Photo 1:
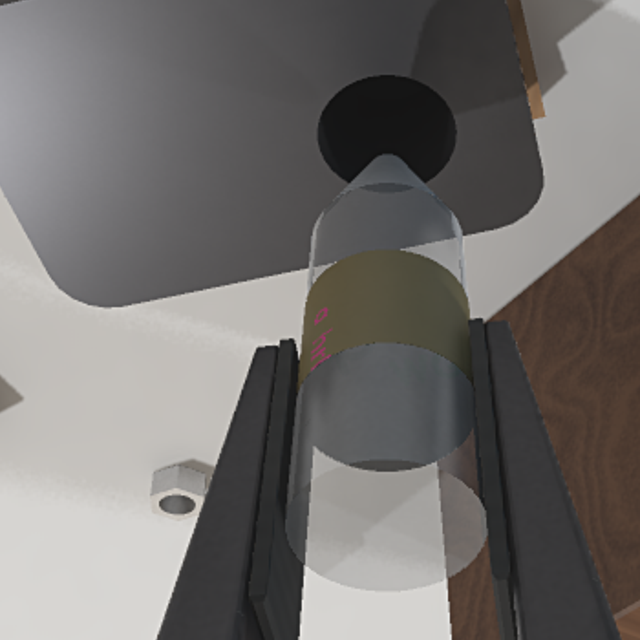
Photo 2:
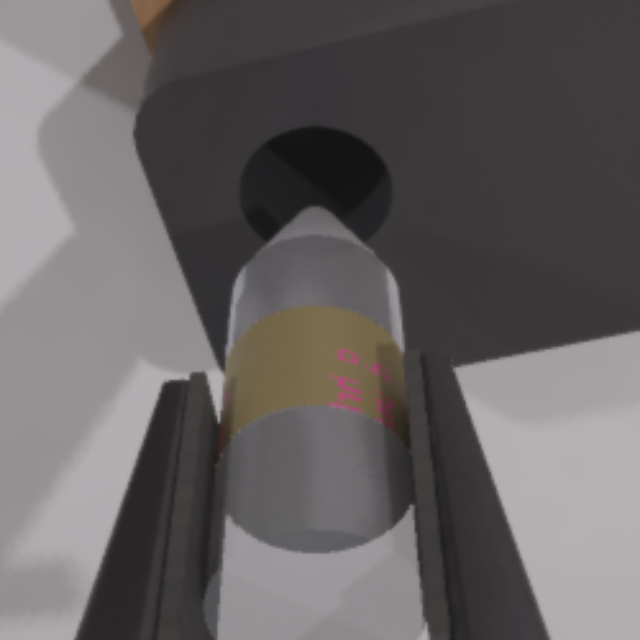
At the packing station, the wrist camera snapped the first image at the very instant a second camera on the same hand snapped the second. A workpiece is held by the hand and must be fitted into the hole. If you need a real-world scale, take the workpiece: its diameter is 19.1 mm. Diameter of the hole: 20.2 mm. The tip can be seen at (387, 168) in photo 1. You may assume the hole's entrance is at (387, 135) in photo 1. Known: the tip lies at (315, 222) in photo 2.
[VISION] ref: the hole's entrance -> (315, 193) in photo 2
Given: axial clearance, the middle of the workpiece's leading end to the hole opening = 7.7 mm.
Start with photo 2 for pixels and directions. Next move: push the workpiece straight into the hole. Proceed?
Yes. It's lined up and straight, so slide it straight in.
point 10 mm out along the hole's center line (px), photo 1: (387, 175)
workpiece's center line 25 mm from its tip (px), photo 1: (387, 285)
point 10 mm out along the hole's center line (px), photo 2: (315, 236)
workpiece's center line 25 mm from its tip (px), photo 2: (315, 347)
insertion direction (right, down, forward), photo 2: [0.00, -0.51, 0.86]
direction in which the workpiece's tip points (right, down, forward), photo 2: [0.00, -0.51, 0.86]
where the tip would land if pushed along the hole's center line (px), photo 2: (315, 190)
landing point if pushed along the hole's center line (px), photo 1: (387, 138)
